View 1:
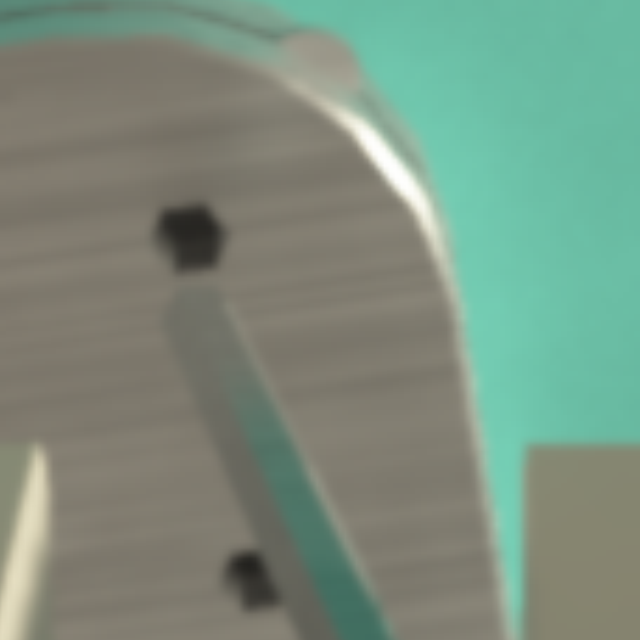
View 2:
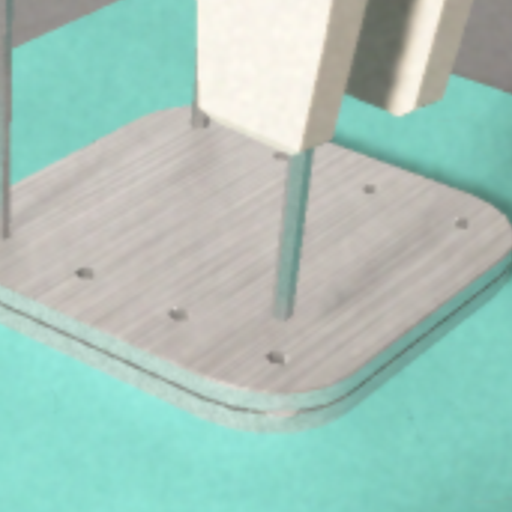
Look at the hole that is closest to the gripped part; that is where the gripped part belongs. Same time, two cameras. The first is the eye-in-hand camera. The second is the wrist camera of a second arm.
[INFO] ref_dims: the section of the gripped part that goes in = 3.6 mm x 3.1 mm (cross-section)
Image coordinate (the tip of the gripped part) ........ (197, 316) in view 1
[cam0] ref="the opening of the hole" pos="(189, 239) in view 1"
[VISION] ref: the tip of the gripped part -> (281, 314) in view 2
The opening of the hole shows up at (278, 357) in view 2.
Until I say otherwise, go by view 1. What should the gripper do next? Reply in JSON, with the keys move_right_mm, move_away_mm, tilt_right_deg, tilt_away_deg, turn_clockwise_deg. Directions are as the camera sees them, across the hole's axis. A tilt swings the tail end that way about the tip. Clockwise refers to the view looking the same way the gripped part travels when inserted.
{"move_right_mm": -0.5, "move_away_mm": 0.0, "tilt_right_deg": -9, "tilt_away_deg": 8, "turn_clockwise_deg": -8}
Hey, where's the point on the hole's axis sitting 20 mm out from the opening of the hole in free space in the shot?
(183, 437)
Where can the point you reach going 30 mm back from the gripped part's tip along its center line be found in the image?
(315, 569)
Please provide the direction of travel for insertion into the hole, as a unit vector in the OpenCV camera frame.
[-0.04, -0.45, 0.89]
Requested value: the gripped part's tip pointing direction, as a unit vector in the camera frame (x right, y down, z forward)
[-0.21, -0.32, 0.92]
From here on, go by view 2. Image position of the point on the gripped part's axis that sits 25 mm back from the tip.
(296, 188)
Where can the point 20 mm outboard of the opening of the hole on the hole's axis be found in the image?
(292, 247)
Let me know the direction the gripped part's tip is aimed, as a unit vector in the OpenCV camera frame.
[0.00, 0.62, 0.78]
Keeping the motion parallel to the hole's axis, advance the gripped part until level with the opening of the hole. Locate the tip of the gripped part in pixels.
(275, 358)
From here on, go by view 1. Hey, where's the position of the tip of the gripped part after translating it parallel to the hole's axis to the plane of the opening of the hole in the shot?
(199, 240)
